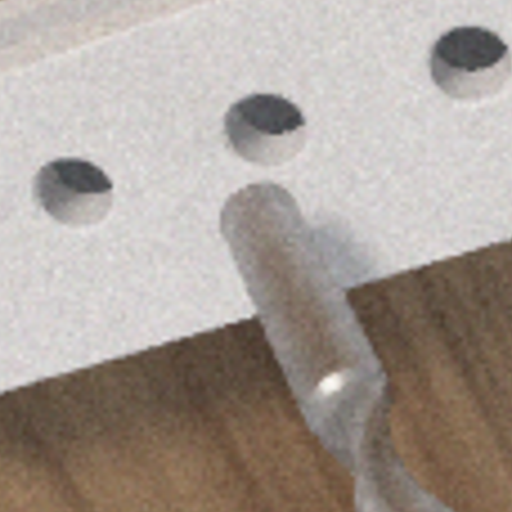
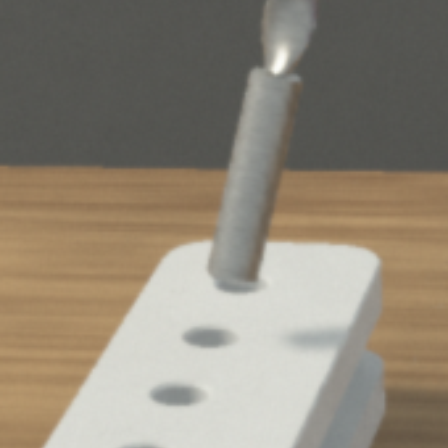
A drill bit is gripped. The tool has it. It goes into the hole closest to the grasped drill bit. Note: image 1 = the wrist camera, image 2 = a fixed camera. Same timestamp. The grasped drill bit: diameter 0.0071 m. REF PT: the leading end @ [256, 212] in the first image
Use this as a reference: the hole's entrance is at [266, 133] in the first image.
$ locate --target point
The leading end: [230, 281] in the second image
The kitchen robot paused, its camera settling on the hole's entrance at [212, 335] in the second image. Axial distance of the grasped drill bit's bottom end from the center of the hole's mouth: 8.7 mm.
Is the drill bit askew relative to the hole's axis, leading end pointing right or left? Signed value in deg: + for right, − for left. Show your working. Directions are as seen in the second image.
Leading end at [230, 281]
30 mm back along its center line: [279, 63]
If it were straight, that would be at [222, 69]
The difference has a component of 58.5 px right
At about 7.58 px/mm, that's 58.5 / 7.58 = 7.7 mm
Its rear end leans asin(7.7 / 30) = 15° that way, so its leading end points left
Answer: -15
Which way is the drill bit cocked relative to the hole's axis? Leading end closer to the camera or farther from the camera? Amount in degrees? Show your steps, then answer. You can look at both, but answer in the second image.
If it were straight, the drill bit would be seen about 68° from end-on
It's seen about 84° from end-on
Its rear end leans 84 - 68 = 16° farther from the camera, so its leading end points closer to the camera
Answer: Closer, 16°
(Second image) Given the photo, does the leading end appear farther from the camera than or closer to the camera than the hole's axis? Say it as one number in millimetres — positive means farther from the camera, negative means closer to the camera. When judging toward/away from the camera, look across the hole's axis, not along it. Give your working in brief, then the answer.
The second image: leading end at [230, 281], hole at [212, 335]
The first image: leading end at [256, 212], hole at [266, 133]
Let g be the gap along the axis, d the offset away from the second image's camera, and s the offset to the right in the second image
s ≈ 2.8 mm
In the second image it looks 7.3 mm out along the axis: 0.92 g + 0.38 d = 7.3
In the first image it looks 7.0 mm out along the axis: 0.46 g - 0.65 d + 0.6 s = 7.0
Solving: g = 8.8 mm, d = -2.0 mm
Answer: -2.0
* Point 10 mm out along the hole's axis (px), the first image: [254, 185]
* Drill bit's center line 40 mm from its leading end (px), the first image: [399, 504]
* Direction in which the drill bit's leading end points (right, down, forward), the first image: [-0.35, -0.49, 0.80]
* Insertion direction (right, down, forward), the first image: [0.00, -0.45, 0.89]
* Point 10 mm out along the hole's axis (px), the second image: [209, 267]
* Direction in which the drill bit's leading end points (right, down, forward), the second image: [-0.20, 0.97, 0.16]
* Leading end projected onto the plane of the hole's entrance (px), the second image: [233, 340]
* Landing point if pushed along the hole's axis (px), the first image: [266, 166]
